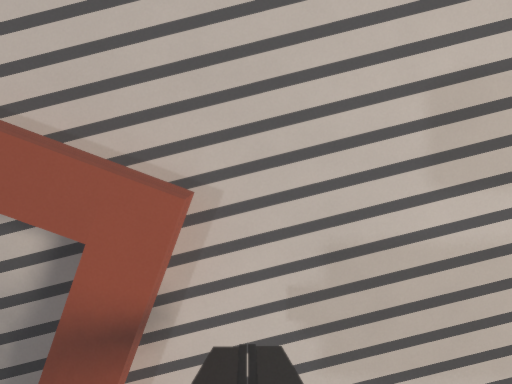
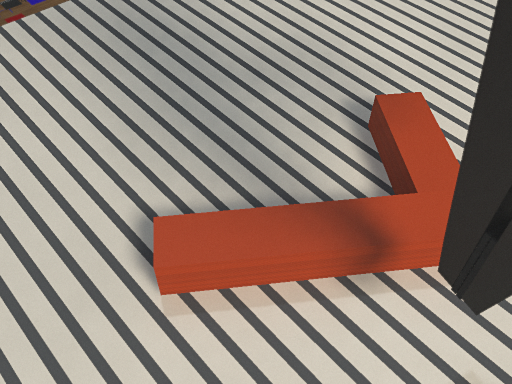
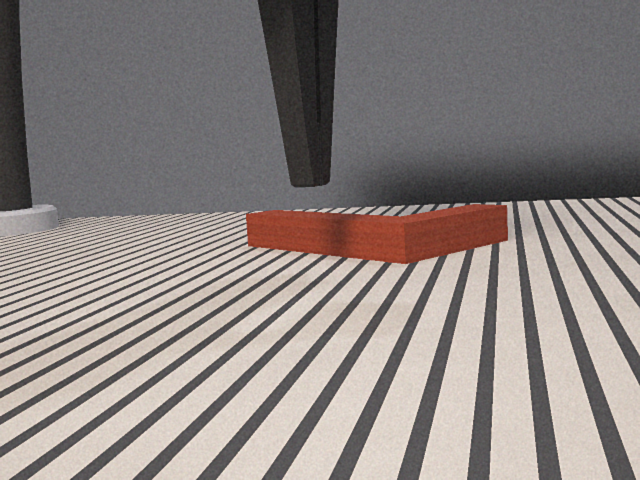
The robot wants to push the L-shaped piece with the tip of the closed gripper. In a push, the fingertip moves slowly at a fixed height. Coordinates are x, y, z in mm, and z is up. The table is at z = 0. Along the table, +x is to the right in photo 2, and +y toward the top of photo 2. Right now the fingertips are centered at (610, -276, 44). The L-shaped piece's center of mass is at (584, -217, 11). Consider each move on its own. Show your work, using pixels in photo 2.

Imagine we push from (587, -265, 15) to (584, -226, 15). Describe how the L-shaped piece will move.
Center of mass: (354, 209)
Path: (378, 299) to (358, 219)
The line of the push goes through the center of mass.
That leaves almost no lever to turn it.
Answer: It slides along with almost no turn.

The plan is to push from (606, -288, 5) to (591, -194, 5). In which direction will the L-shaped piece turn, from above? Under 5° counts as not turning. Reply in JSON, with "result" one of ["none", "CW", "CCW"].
Center of mass: (354, 209)
Path: (433, 368) to (361, 180)
Looking along the push, its line passes 11 mm right of the center of mass.
Pushing on the right turns it counterclockwise.
Answer: {"result": "CCW"}
